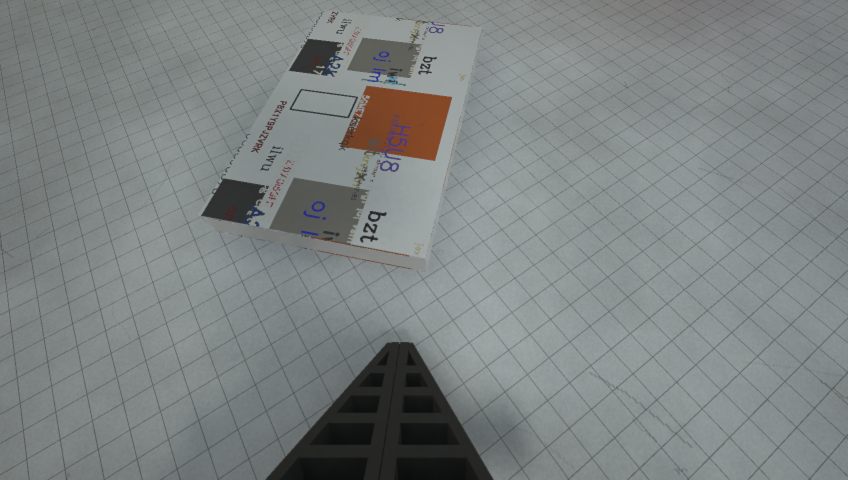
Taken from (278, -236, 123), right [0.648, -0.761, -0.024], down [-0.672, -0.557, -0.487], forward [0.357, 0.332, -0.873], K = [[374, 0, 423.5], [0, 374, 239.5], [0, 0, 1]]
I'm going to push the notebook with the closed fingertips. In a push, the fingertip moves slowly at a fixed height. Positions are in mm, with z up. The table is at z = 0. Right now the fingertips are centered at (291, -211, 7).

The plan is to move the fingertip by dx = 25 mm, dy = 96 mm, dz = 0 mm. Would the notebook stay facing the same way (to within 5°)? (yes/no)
no

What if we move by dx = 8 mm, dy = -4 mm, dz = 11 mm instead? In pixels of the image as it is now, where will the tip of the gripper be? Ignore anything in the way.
(425, 330)
